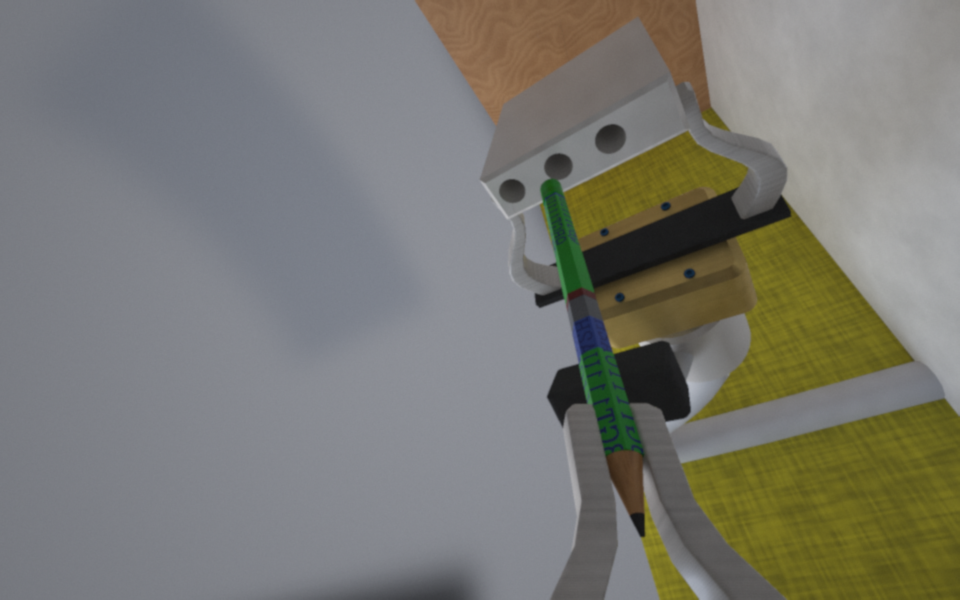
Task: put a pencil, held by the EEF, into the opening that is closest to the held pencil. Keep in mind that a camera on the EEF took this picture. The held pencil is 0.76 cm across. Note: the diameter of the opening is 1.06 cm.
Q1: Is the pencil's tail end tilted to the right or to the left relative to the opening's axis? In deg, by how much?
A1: right, 8 degrees
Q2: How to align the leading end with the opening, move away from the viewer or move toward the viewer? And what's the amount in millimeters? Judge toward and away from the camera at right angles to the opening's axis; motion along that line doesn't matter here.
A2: toward, 2.0 mm
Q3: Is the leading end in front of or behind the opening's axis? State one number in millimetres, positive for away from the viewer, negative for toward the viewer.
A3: 2.0
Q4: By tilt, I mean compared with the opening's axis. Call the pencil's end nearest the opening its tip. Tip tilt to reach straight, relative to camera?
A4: 3° toward the camera.
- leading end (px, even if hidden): (550, 187)
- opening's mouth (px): (558, 166)
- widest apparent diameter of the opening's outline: 29 px
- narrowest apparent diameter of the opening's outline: 26 px
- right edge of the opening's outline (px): (572, 166)
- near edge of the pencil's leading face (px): (550, 180)
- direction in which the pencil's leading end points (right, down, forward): [0.00, -0.64, 0.76]
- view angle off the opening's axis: 26 degrees
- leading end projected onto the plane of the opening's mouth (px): (551, 171)
